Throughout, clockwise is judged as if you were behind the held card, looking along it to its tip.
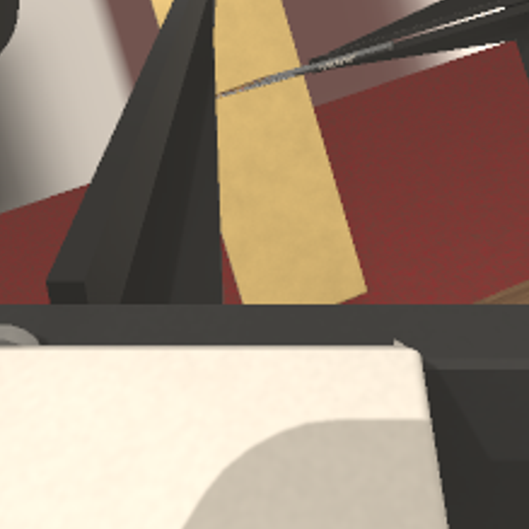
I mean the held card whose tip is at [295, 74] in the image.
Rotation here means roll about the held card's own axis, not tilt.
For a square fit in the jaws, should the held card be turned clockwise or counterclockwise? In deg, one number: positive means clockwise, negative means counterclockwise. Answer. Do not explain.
1

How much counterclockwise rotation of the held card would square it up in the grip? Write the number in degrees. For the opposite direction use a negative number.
-1
